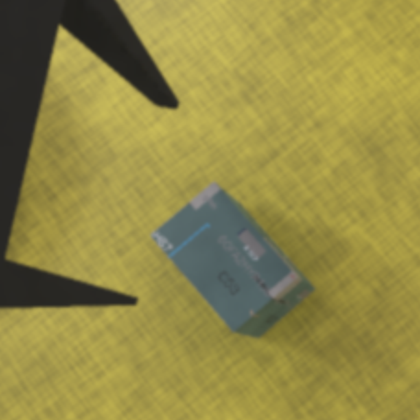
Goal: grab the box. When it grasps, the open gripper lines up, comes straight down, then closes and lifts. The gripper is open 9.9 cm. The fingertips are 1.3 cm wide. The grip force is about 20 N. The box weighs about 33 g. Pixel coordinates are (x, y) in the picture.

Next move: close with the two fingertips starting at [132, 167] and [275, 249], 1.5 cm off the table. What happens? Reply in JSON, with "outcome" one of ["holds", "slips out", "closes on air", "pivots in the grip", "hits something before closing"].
{"outcome": "hits something before closing"}
